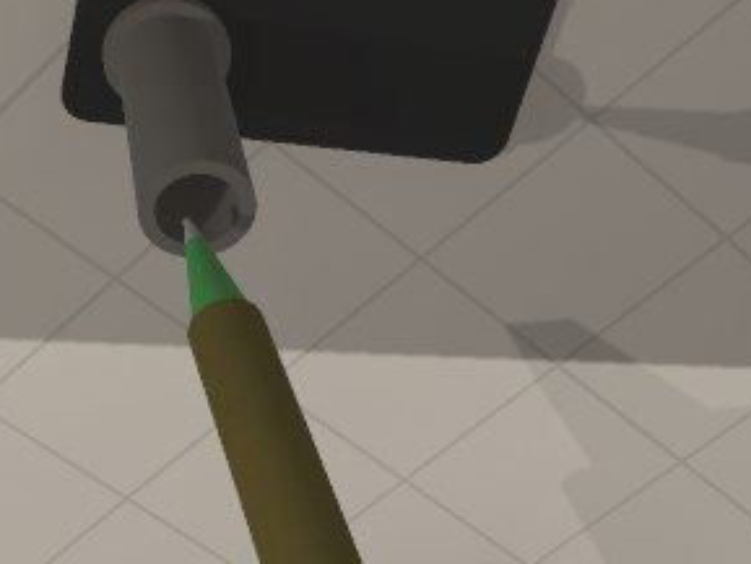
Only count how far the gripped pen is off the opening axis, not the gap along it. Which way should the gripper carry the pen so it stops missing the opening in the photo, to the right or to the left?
It should carry it to the right.

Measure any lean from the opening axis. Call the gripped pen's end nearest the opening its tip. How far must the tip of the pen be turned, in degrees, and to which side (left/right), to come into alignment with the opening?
6 degrees, right

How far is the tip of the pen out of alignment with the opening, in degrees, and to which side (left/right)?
6 degrees, left
